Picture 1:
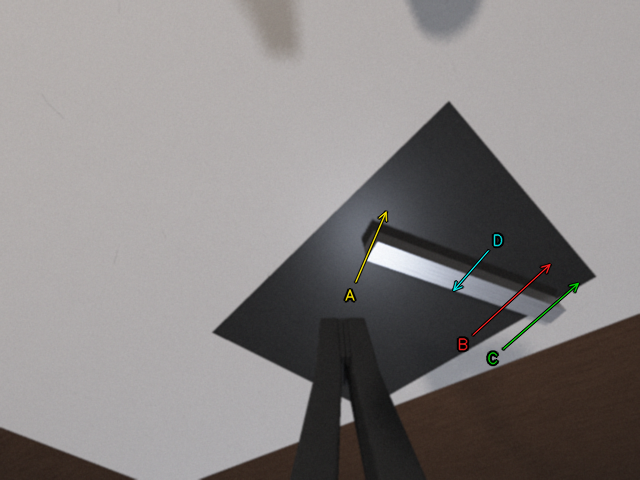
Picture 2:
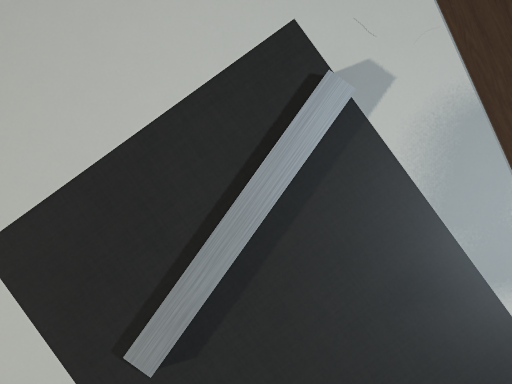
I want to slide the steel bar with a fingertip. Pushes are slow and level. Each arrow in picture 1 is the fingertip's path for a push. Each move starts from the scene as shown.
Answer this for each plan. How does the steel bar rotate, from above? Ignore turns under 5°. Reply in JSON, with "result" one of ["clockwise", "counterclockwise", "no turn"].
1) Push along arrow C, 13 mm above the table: {"result": "counterclockwise"}
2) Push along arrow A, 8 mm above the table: {"result": "clockwise"}
